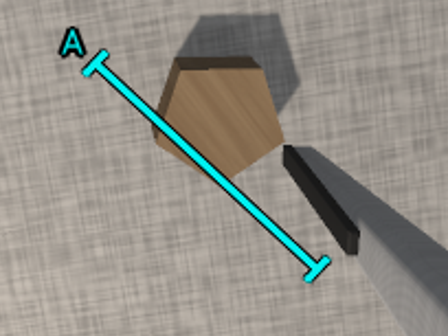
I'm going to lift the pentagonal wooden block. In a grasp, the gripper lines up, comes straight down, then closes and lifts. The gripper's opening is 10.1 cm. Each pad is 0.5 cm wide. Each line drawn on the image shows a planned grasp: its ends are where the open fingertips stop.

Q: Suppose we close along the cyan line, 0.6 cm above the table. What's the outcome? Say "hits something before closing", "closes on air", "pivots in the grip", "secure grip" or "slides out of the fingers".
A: slides out of the fingers
